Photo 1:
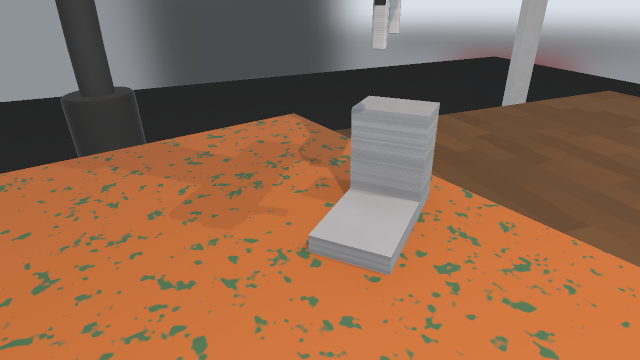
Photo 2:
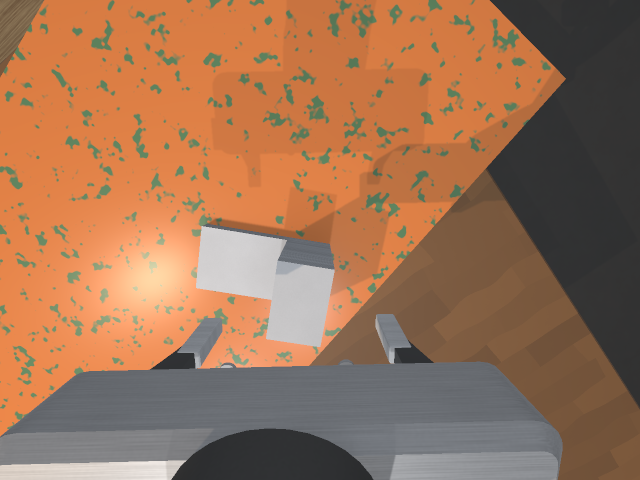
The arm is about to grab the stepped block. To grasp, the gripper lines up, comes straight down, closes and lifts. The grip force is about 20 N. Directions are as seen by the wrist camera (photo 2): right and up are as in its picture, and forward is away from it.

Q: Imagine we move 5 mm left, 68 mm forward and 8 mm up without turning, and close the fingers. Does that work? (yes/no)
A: yes

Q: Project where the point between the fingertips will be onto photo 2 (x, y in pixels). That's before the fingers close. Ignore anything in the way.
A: (298, 285)

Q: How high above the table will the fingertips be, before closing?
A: 44 mm

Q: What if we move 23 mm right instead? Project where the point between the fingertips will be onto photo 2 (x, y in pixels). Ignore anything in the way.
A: (349, 322)

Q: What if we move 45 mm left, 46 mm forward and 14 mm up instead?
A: (230, 280)

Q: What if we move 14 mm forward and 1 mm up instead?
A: (300, 313)

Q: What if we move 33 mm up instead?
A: (299, 252)
